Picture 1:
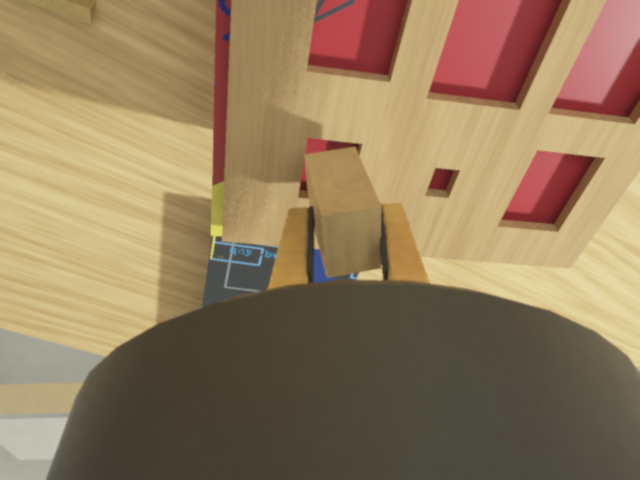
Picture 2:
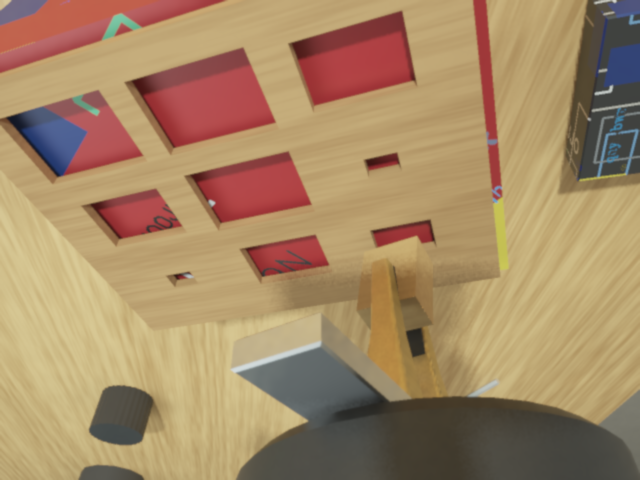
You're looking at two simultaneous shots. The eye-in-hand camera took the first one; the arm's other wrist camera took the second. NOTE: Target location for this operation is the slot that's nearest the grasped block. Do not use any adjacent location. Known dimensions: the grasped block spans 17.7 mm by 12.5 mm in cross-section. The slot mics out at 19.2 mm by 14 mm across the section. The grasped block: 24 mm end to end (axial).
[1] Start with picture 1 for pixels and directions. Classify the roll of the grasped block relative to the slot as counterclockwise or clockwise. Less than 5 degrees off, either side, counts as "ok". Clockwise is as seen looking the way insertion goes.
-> counterclockwise
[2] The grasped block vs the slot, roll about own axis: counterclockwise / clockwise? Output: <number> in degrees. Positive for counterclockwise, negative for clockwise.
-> 13
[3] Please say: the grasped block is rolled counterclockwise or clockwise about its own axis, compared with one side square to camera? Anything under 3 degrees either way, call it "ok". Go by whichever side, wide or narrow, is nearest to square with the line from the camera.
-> clockwise
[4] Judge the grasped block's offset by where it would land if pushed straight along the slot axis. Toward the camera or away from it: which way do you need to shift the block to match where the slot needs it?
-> Away
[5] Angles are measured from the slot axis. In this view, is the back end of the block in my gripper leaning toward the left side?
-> No
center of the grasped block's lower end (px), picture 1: (331, 181)
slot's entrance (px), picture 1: (328, 171)
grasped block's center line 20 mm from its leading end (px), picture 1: (348, 231)
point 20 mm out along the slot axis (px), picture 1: (334, 222)
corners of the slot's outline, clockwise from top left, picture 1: (307, 137), (362, 143), (347, 202), (297, 197)
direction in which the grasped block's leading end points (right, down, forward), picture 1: [-0.17, -0.63, 0.76]
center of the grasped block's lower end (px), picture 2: (398, 257)
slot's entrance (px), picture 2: (403, 239)
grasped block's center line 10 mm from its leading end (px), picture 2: (396, 280)
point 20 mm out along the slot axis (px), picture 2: (408, 288)
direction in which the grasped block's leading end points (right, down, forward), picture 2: [0.15, -0.66, 0.73]
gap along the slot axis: 7.2 mm
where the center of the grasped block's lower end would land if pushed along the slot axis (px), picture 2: (397, 241)
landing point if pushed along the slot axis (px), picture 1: (330, 164)
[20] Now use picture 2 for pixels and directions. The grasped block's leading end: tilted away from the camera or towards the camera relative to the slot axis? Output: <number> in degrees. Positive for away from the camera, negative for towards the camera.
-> 5
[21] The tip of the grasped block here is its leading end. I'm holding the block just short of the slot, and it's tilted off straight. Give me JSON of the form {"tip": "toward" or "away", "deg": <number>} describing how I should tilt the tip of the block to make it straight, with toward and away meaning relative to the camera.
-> {"tip": "toward", "deg": 5}
